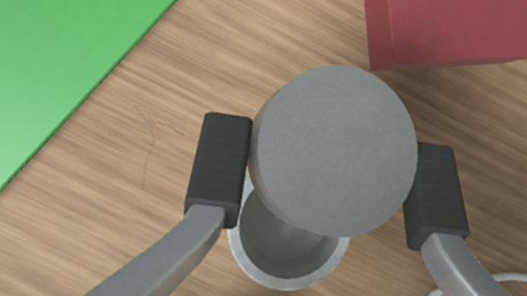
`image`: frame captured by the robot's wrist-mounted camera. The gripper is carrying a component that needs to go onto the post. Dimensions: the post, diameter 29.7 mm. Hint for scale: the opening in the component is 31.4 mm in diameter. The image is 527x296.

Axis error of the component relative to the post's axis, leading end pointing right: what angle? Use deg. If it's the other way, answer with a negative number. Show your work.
Leading end at (320, 151)
10 mm back along its center line: (333, 148)
If it were straight, that would be at (327, 154)
The difference has a component of 6.2 px right
At about 4.62 px/mm, that's 6.2 / 4.62 = 1.3 mm
Its back end leans asin(1.3 / 10) = 7° that way, so its leading end points left
Answer: -7
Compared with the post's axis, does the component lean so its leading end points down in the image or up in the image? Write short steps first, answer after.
Leading end at (320, 151)
10 mm back along its center line: (333, 148)
If it were straight, that would be at (327, 154)
The difference has a component of 6.1 px up in the image
At about 4.82 px/mm, that's 6.1 / 4.82 = 1.3 mm
Its back end leans asin(1.3 / 10) = 7° that way, so its leading end points down in the image
Answer: down
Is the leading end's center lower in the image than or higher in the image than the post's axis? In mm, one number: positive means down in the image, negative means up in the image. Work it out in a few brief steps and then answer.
Leading end at (320, 151), post at (291, 223)
Gap along the axis ≈ 5.6 mm
Pushed straight on, it lands at (316, 149)
Its miss has a component of 73.6 px up in the image
Scale that way ≈ 4.34 px/mm
Offset = 73.6 / 4.34 = 17.0 mm
Answer: -17.0
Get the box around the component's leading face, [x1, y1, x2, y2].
[246, 79, 388, 230]
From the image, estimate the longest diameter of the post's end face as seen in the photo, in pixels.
128
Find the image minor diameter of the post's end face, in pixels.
119
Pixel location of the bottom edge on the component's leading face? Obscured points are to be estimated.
(322, 230)
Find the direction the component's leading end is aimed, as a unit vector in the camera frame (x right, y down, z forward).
[-0.29, 0.28, 0.92]
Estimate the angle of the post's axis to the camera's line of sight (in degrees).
13
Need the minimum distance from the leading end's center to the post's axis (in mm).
18.0
